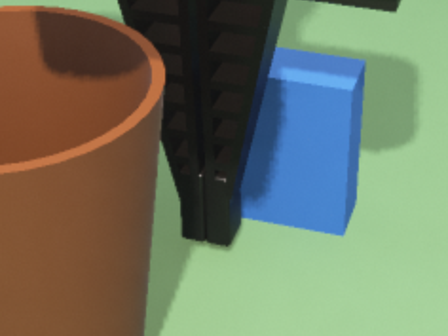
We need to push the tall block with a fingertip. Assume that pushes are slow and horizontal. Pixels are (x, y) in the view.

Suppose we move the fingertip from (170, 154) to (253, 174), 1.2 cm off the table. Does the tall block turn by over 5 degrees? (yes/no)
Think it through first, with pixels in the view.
In the view, it goes mostly right.
The center of mass is at (290, 139). Projected to the push's height, it's at (289, 182).
The push's line passes through the center of mass.
Pushing right, through the center of mass, slides it with almost no turn.
Answer: no
